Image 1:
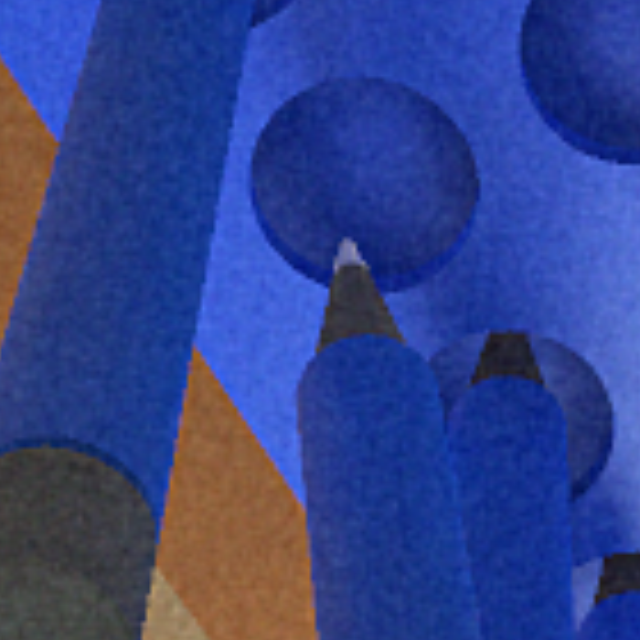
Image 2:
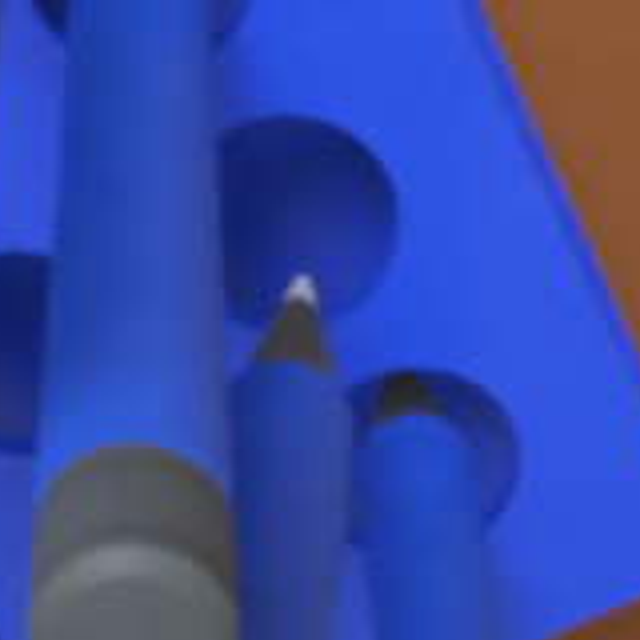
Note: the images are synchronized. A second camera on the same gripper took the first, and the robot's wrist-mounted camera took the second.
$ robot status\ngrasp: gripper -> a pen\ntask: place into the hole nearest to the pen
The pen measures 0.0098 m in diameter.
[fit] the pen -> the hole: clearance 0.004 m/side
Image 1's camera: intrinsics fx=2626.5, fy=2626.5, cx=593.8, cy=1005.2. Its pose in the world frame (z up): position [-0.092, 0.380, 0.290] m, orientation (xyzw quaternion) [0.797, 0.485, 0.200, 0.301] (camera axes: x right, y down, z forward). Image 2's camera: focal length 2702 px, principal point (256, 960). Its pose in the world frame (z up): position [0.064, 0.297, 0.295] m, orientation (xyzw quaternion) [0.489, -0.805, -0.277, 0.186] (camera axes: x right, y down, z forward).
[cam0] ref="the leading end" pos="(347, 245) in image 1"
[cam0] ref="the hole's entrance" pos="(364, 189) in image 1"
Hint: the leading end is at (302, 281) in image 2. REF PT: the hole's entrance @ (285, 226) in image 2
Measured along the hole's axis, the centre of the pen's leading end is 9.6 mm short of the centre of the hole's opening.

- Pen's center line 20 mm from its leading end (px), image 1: (364, 379)
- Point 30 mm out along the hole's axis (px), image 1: (347, 382)
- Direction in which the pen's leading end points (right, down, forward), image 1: [-0.13, -0.67, 0.73]
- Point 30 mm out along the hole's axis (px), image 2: (301, 409)
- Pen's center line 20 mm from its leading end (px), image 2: (284, 406)
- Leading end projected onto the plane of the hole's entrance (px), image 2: (297, 227)
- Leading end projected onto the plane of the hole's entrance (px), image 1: (352, 188)
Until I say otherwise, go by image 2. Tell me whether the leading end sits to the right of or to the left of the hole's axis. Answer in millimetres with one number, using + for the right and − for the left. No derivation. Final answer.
1
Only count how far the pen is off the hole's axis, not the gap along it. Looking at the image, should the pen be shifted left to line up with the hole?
Yes
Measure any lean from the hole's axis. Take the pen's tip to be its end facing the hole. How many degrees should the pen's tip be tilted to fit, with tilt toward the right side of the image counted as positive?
-6°
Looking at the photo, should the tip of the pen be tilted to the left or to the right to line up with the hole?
To the left.
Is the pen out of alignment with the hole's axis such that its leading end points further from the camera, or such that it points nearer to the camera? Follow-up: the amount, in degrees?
1 degree further
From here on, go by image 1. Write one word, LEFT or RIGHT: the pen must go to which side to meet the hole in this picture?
RIGHT
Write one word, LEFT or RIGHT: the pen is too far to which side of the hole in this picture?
LEFT
